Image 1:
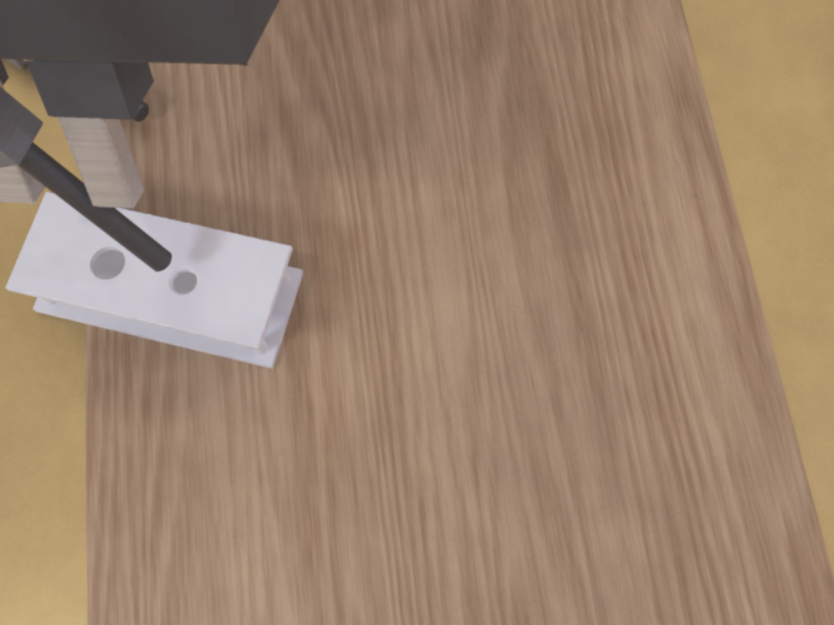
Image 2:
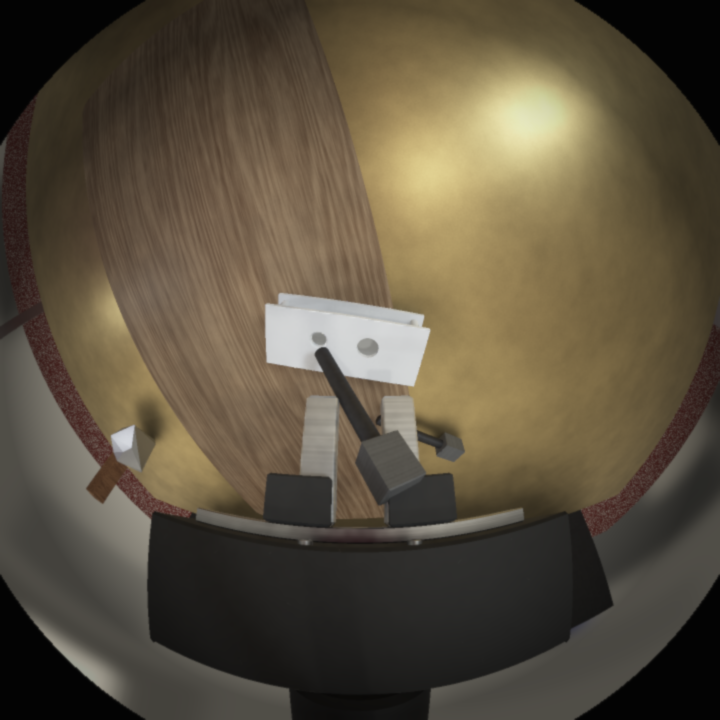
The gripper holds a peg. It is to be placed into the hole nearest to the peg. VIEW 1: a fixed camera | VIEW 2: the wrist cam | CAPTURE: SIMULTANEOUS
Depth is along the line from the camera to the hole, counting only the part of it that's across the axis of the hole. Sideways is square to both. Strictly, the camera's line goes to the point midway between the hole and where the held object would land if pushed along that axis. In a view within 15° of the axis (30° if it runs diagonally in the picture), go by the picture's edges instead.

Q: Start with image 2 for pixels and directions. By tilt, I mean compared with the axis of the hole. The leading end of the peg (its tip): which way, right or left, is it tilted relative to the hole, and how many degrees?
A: Left, 32°
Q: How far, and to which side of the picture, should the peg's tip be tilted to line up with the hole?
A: 32° to the right
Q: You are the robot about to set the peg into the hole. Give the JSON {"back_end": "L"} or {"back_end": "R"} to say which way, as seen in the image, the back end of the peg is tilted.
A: {"back_end": "R"}
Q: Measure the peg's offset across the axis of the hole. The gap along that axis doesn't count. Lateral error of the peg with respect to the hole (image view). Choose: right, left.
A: Right
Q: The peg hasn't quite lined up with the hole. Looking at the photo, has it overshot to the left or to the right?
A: It has overshot to the right.
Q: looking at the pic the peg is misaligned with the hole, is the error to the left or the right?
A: to the right
